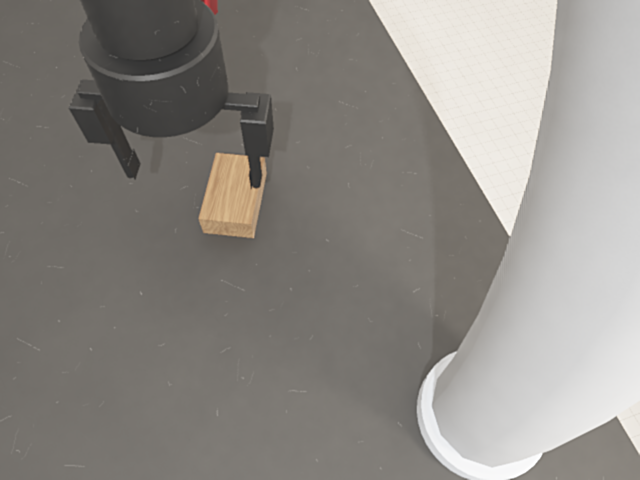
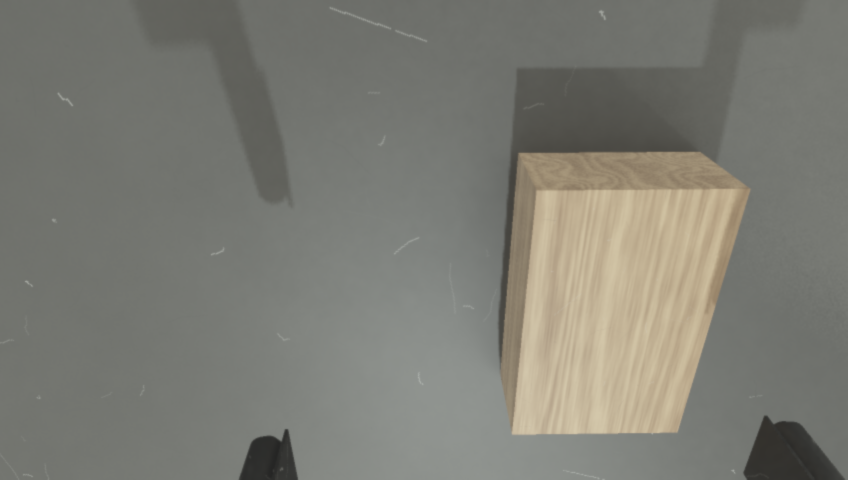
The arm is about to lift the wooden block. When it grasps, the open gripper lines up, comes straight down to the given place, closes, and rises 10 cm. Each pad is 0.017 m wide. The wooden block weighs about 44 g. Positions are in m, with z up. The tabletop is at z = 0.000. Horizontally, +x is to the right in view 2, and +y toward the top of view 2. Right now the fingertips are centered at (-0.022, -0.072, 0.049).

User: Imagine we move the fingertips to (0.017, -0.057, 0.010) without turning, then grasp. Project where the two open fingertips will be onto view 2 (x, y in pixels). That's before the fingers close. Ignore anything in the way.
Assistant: (470, 290) and (837, 280)

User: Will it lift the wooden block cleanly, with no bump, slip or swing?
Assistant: Yes.
